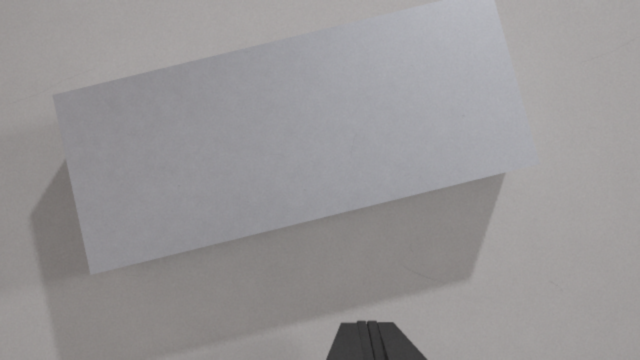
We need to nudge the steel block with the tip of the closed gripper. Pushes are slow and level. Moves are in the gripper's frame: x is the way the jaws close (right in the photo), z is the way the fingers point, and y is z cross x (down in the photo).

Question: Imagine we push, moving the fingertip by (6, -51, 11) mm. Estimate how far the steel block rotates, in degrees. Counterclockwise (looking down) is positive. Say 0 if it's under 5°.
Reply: 22

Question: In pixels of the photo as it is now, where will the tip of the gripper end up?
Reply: (386, 129)
